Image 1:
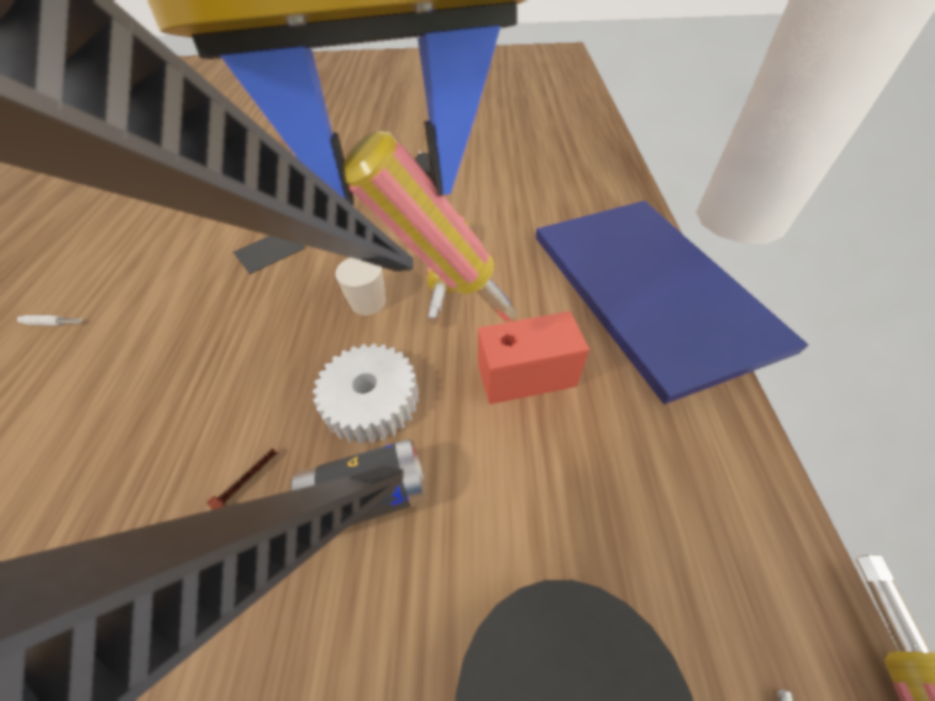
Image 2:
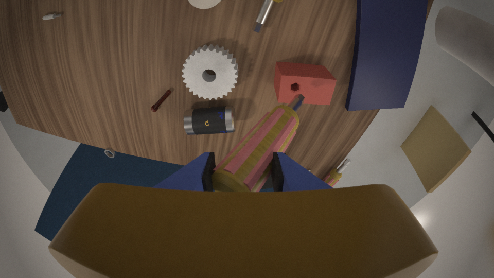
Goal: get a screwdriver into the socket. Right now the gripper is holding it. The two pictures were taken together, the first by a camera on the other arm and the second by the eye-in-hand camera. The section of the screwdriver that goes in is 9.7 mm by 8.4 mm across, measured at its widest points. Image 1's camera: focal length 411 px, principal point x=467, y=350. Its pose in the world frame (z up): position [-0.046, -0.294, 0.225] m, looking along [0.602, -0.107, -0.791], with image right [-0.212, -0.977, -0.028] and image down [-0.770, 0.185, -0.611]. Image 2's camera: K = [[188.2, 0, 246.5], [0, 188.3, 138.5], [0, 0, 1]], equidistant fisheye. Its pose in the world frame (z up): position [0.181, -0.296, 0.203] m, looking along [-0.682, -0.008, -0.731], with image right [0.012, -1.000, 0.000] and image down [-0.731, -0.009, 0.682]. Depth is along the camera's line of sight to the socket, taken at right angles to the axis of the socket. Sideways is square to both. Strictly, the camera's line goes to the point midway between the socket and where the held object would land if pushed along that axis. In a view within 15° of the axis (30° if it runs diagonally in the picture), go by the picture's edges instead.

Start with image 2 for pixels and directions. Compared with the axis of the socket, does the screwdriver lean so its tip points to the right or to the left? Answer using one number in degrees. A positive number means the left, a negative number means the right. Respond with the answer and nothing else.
-25.7
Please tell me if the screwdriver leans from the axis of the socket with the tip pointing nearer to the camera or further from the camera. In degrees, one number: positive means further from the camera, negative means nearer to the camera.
18.1
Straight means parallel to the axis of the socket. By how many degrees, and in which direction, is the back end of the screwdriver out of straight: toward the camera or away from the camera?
18.1°, toward the camera
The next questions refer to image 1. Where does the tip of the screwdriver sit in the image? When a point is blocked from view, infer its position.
x=510, y=315
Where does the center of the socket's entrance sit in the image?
x=508, y=338
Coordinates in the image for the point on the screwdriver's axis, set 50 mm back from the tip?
x=460, y=259
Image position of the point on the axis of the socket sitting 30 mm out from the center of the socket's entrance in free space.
x=511, y=302
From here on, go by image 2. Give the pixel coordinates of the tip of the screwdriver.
x=300, y=98
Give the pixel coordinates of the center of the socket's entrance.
x=295, y=87
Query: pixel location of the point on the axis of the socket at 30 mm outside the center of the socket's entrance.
x=302, y=103
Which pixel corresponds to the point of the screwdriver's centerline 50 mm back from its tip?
x=278, y=126
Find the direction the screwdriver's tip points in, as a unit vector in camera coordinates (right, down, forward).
[0.51, -0.56, 0.65]
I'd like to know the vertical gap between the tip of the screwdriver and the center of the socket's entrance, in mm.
20 mm
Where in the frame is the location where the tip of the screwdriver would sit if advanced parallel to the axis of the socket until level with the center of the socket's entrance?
x=295, y=87
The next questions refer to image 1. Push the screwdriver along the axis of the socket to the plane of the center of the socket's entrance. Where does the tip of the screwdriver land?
x=508, y=338
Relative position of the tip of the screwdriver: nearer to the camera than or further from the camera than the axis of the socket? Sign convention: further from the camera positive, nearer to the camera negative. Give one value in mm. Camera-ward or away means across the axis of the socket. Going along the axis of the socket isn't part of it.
0
